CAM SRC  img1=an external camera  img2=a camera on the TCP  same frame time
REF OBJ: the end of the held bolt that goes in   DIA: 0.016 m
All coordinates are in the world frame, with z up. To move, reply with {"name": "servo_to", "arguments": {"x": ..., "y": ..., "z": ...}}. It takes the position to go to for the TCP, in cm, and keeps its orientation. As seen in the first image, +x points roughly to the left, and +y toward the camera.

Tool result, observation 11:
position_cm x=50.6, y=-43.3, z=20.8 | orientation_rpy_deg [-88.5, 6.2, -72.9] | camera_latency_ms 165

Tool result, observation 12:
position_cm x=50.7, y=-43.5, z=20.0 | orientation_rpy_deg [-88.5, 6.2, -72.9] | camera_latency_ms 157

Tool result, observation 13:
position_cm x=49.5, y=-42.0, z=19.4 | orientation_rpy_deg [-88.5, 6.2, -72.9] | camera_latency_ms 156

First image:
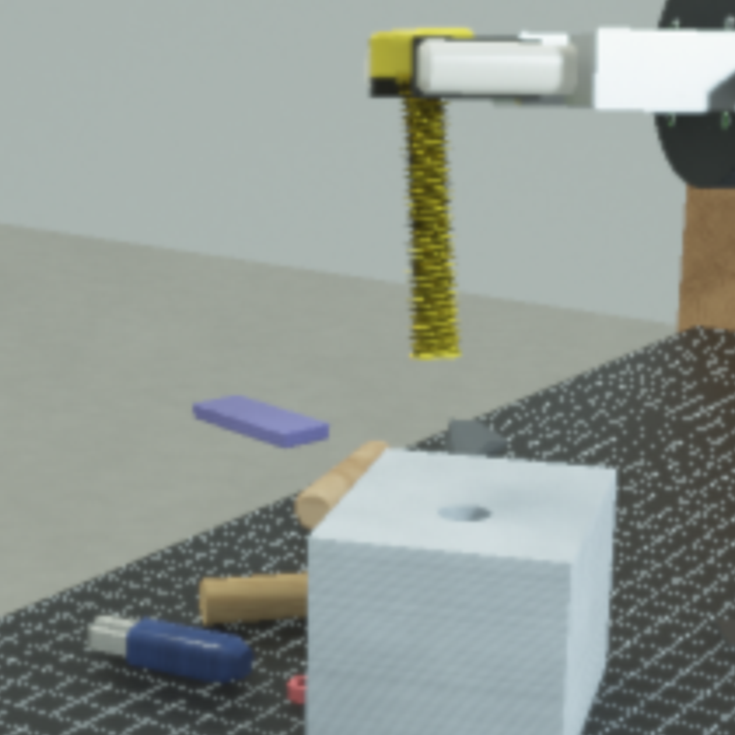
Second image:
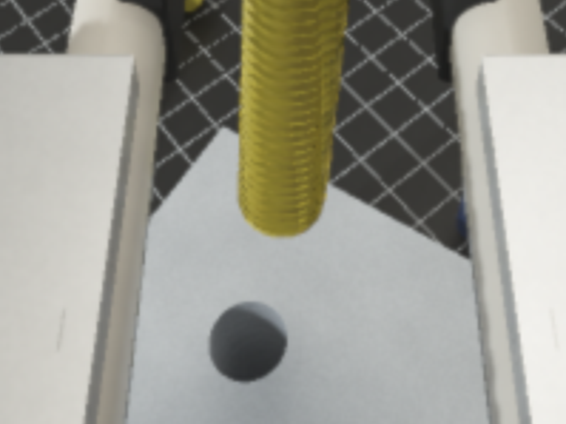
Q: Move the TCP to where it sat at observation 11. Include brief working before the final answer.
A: Now at x=49.5, y=-42.0, z=19.4
Move by x=1.1, y=-1.3, z=1.4
x: 49.5 + 1.1 = 50.6
y: -42.0 - 1.3 = -43.3
z: 19.4 + 1.4 = 20.8
Answer: {"name": "servo_to", "arguments": {"x": 50.6, "y": -43.3, "z": 20.8}}

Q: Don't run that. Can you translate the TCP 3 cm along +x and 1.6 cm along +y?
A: {"name": "servo_to", "arguments": {"x": 52.5, "y": -40.4, "z": 19.4}}
